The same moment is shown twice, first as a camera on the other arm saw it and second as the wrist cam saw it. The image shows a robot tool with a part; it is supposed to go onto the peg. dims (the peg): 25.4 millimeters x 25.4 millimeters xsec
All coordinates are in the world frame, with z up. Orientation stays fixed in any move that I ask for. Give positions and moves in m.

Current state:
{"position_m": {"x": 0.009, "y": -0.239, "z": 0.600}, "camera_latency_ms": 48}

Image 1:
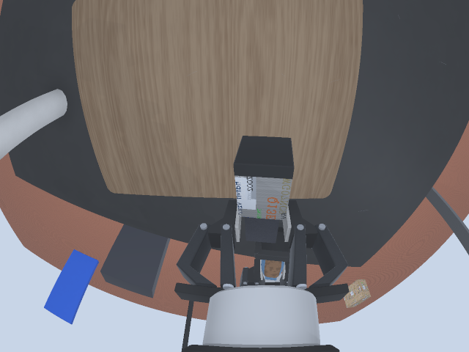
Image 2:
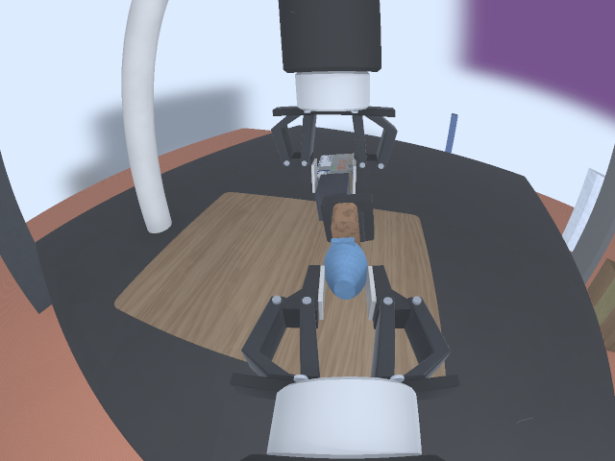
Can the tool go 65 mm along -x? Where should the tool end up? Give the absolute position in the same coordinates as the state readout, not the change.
{"x": -0.056, "y": -0.239, "z": 0.600}
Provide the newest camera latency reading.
48 ms
